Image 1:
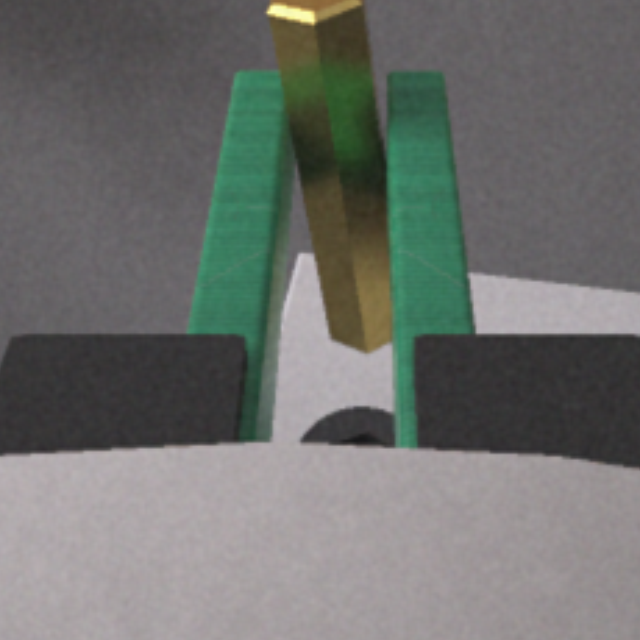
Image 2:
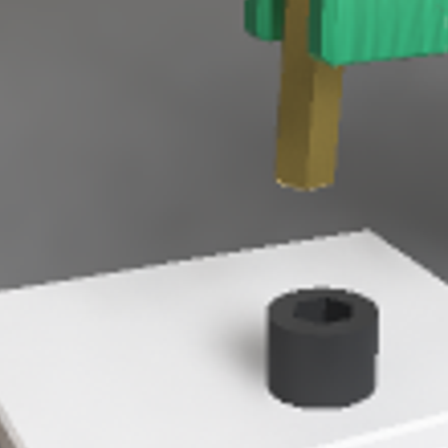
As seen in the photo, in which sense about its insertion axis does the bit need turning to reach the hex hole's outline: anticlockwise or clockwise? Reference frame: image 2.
clockwise

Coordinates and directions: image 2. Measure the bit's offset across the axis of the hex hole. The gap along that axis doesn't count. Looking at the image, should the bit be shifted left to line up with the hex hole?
No

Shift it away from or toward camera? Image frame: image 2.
Away

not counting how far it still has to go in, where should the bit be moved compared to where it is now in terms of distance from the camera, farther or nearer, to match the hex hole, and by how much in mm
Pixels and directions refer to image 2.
farther, 1.5 mm

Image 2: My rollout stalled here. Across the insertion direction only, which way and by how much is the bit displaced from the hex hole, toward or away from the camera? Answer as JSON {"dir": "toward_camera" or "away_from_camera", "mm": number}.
{"dir": "toward_camera", "mm": 1.5}

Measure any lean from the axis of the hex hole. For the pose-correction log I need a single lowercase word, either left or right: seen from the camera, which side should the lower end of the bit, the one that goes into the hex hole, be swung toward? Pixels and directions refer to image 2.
right

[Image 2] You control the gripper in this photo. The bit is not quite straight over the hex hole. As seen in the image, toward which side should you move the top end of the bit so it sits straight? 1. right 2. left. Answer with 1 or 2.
2

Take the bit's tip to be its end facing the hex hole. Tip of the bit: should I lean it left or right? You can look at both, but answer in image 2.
Right.

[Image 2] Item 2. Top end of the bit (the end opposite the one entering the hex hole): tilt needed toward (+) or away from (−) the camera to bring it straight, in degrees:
-6°
